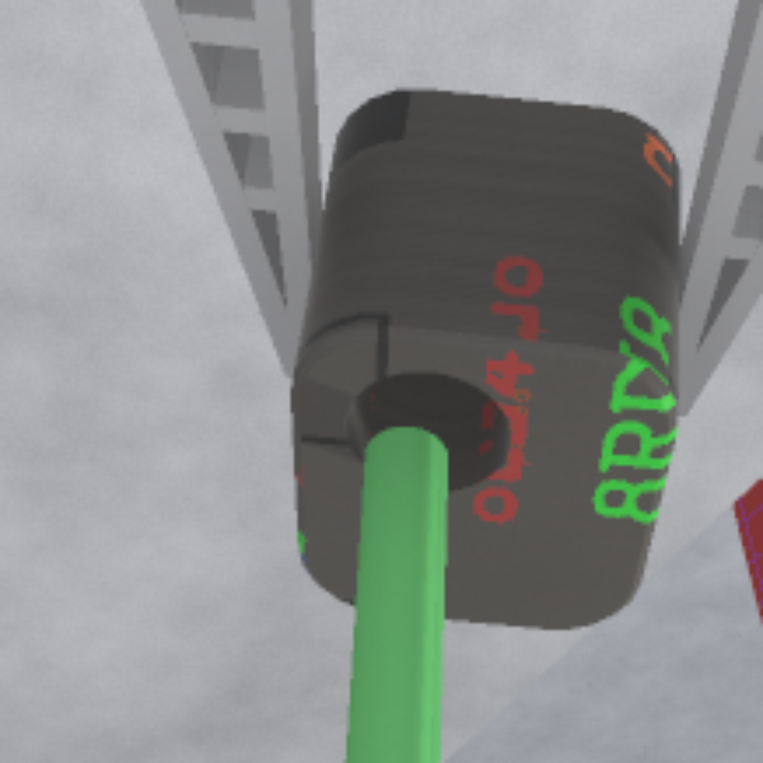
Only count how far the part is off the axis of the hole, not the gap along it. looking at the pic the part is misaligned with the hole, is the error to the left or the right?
to the left
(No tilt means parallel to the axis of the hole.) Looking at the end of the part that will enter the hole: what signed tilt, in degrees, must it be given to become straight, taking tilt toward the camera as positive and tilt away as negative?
2°
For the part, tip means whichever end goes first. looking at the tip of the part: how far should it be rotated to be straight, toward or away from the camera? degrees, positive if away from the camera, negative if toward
-2°
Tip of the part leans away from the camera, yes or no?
Yes
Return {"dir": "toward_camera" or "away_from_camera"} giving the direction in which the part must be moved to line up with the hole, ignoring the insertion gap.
{"dir": "toward_camera"}
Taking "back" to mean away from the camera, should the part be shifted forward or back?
forward
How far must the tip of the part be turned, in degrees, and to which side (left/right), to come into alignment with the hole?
3 degrees, right
